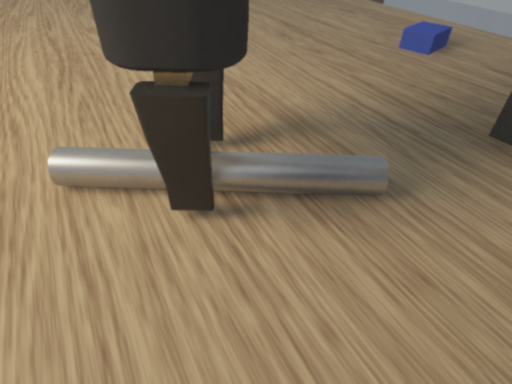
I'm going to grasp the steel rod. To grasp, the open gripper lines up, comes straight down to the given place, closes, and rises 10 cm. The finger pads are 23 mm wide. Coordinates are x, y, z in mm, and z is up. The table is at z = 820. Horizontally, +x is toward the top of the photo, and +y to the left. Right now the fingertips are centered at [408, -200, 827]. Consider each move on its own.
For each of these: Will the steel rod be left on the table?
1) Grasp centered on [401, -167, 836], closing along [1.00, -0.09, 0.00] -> Yes
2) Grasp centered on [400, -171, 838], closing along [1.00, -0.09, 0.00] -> Yes
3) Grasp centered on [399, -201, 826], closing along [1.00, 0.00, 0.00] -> No
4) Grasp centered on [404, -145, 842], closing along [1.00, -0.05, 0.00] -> Yes
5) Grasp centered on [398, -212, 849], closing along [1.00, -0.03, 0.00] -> Yes
